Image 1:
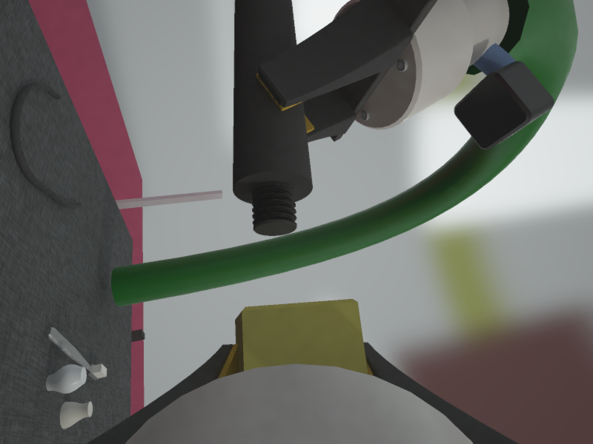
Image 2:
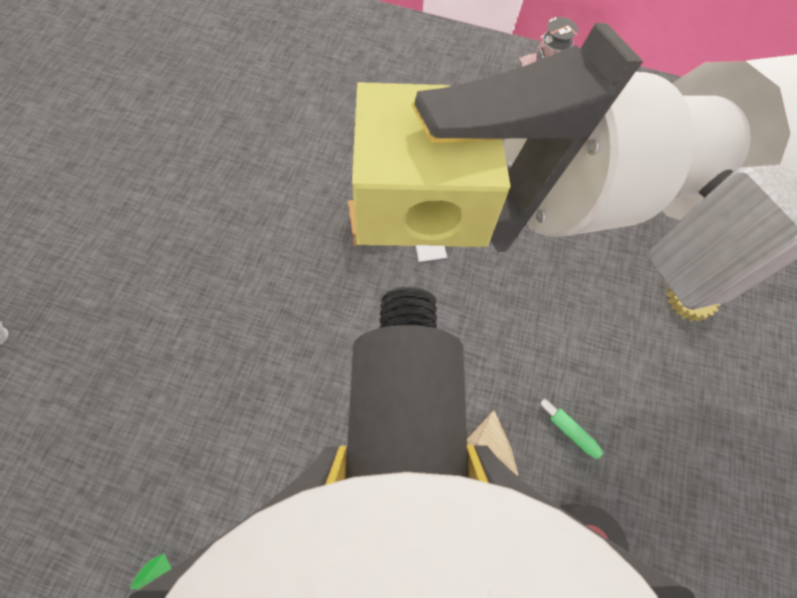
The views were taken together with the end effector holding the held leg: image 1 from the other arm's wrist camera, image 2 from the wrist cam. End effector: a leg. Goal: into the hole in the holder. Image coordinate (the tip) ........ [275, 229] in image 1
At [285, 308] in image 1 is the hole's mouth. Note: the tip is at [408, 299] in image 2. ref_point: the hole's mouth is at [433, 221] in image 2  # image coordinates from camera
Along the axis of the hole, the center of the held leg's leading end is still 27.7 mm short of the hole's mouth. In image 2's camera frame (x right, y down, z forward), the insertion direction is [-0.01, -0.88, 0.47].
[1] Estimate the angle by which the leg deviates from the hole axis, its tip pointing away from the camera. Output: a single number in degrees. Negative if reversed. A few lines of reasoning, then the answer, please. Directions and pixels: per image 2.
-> Tip at [408, 299]
30 mm back along its center line: [407, 404]
If it were straight, that would be at [410, 405]
The difference has a component of 0.9 px nearer to the camera
At about 1.07 px/mm, that's 0.9 / 1.07 = 0.8 mm
Its rear end leans asin(0.8 / 30) = 2° that way, so its tip points further from the camera
Answer: +2
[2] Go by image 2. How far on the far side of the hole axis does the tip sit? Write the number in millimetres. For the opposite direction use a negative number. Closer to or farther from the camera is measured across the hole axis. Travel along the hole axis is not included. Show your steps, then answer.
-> Image 2: tip at [408, 299], hole at [433, 221]
Image 1: tip at [275, 229], hole at [285, 308]
Let g be the gap along the axis, d the offset away from image 2's camera, and s the offset to the right in image 2
s ≈ -8.3 mm
In image 2 it looks 21.2 mm out along the axis: 0.79 g + 0.61 d + 0.02 s = 21.2
In image 1 it looks -1.5 mm across the axis (right is positive): -0.96 d + 0.29 s = -1.5
Solving: g = 27.8 mm, d = -0.9 mm
Answer: -0.9
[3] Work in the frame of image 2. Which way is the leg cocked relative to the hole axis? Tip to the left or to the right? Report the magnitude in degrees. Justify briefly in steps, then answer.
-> Tip at [408, 299]
30 mm back along its center line: [407, 404]
If it were straight, that would be at [410, 405]
The difference has a component of 3.1 px to the left
At about 4.02 px/mm, that's 3.1 / 4.02 = 0.8 mm
Its rear end leans asin(0.8 / 30) = 2° that way, so its tip points to the right
Answer: right, 2 degrees
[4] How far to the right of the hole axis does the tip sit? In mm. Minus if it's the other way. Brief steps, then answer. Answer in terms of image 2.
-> Tip at [408, 299], hole at [433, 221]
Gap along the axis ≈ 27.7 mm
Pushed straight in, it lands at [406, 220]
Its miss has a component of 26.7 px to the left
Scale that way ≈ 3.23 px/mm
Offset = 26.7 / 3.23 = 8.3 mm
Answer: -8.3
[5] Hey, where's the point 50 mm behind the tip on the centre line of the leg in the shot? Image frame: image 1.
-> [269, 111]
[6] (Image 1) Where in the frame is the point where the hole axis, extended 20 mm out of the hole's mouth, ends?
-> [280, 244]
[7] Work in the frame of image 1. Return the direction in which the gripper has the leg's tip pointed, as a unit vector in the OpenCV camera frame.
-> [0.07, 0.94, -0.34]
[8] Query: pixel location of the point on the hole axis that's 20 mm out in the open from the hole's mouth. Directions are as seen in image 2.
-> [436, 276]
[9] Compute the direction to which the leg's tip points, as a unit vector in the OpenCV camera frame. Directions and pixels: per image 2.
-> [0.02, -0.87, 0.49]
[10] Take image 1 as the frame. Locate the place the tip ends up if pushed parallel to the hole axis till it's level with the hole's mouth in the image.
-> [281, 310]
